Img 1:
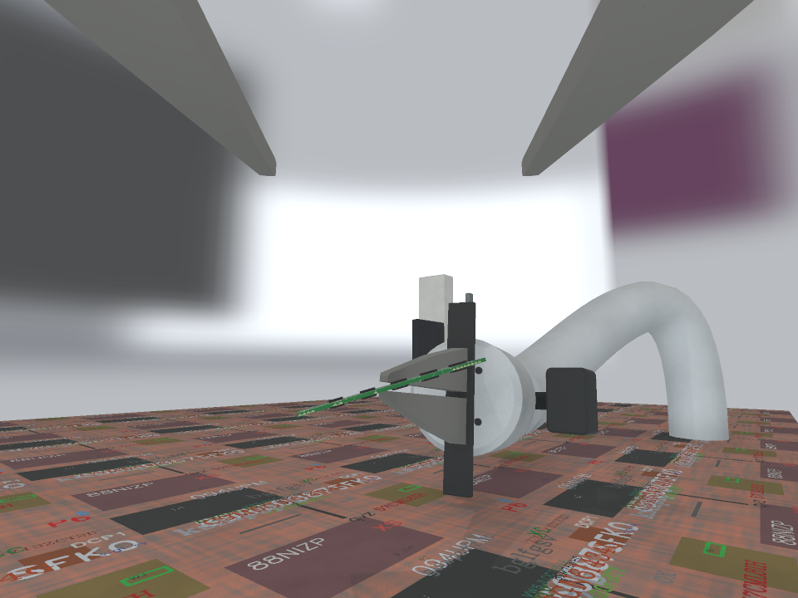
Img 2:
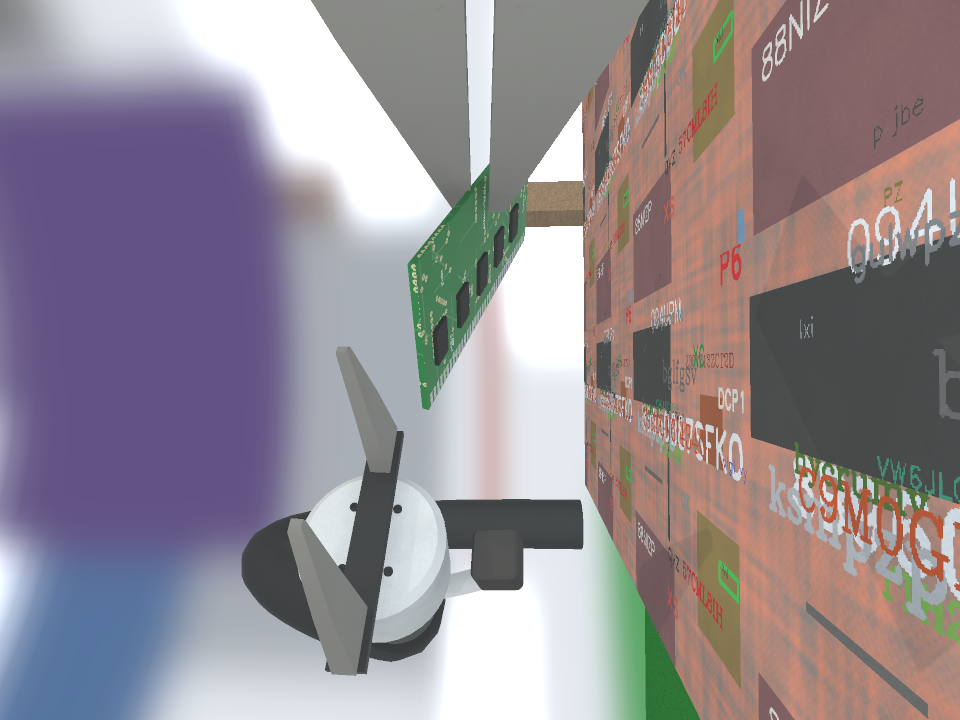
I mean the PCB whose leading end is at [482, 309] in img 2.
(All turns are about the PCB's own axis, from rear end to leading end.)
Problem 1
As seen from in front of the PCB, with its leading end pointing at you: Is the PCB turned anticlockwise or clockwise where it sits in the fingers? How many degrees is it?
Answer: anticlockwise, 19°
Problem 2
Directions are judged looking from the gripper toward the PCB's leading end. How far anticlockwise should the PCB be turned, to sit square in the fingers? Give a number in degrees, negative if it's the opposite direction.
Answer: 19
